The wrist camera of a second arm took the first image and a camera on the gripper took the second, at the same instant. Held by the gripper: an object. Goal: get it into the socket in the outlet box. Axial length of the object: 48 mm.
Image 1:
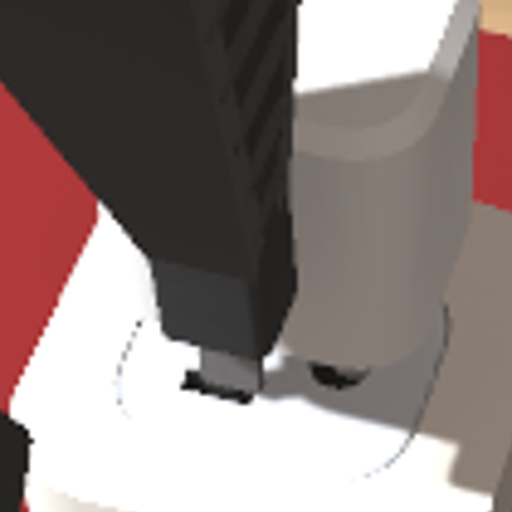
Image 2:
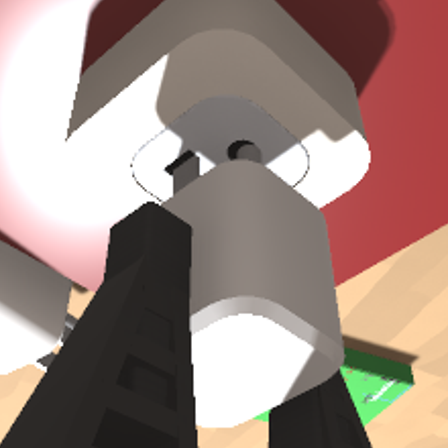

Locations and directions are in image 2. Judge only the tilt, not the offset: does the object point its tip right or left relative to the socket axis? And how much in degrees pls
0°

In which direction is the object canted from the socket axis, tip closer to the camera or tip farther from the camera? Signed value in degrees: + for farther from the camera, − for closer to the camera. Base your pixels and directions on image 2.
0

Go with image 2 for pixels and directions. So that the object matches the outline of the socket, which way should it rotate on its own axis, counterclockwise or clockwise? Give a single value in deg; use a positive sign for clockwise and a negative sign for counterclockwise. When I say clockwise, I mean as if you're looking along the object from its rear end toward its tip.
0

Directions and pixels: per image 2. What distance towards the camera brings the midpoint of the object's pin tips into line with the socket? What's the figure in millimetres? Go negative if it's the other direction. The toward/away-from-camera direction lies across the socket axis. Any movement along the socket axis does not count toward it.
-1.0

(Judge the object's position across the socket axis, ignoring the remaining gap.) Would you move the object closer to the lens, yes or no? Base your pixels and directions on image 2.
No

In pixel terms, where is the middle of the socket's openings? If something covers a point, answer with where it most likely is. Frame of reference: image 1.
[285, 351]

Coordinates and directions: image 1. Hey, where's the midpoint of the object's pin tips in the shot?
[300, 349]

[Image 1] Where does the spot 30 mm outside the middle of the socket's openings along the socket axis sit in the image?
[273, 156]

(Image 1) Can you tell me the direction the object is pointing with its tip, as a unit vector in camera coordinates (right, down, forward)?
[-0.06, 0.54, 0.84]

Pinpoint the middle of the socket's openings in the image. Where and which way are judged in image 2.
[221, 167]

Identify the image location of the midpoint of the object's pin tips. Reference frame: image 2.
[227, 167]

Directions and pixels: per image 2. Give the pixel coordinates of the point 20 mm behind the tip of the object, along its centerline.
[228, 241]

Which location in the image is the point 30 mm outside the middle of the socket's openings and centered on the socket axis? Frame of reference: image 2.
[222, 282]

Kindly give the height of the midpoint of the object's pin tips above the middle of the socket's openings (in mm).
1.2

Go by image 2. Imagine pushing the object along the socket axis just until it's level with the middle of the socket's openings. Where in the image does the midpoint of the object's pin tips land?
[227, 163]

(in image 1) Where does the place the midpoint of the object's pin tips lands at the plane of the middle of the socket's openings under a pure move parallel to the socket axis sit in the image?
[300, 356]

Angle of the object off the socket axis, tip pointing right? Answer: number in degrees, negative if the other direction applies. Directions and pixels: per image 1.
0
